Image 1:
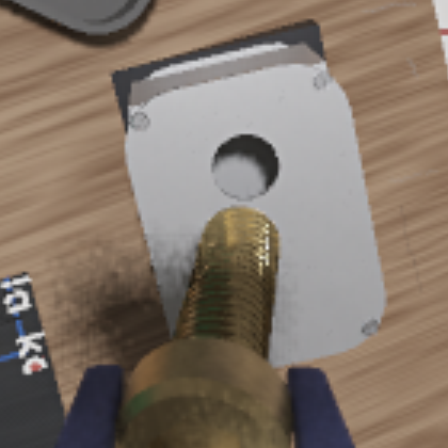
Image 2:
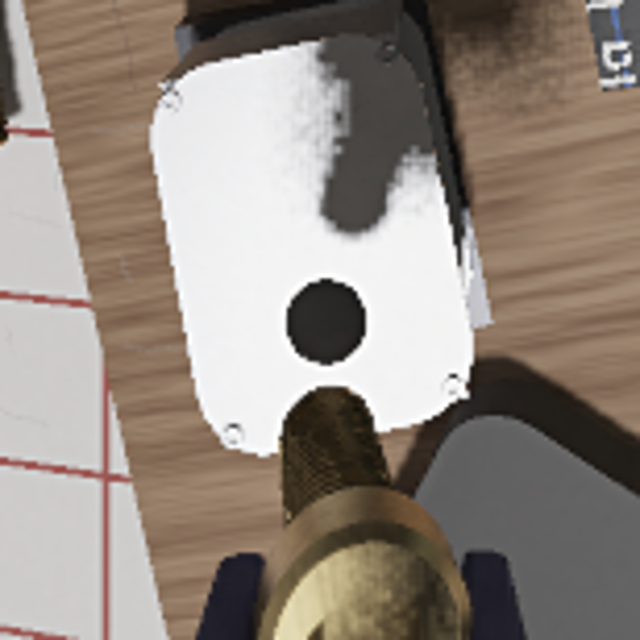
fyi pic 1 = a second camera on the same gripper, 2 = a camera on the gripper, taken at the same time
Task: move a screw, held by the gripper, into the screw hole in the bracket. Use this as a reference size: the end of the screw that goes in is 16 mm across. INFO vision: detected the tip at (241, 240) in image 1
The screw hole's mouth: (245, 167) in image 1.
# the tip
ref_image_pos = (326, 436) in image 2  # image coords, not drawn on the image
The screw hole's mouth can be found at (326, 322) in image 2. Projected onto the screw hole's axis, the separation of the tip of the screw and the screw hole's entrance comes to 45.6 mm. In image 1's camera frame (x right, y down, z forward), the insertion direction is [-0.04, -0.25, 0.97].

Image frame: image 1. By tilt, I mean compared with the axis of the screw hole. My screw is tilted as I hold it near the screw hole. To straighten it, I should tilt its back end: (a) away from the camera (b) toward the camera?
b
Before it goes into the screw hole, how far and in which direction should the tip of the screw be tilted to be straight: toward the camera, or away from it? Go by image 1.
6° away from the camera
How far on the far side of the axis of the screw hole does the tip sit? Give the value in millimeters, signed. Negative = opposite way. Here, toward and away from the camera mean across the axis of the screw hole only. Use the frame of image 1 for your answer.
+1.0
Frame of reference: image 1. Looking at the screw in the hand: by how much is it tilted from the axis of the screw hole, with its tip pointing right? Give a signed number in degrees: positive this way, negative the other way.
+12
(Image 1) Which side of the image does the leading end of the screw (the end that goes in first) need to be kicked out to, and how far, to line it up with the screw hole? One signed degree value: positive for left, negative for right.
12°
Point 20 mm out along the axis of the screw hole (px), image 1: (253, 190)
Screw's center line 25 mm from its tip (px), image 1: (228, 308)
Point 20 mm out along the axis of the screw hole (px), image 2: (314, 372)
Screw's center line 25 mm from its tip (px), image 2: (339, 503)
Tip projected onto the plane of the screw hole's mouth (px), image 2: (351, 308)
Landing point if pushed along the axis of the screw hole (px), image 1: (225, 178)
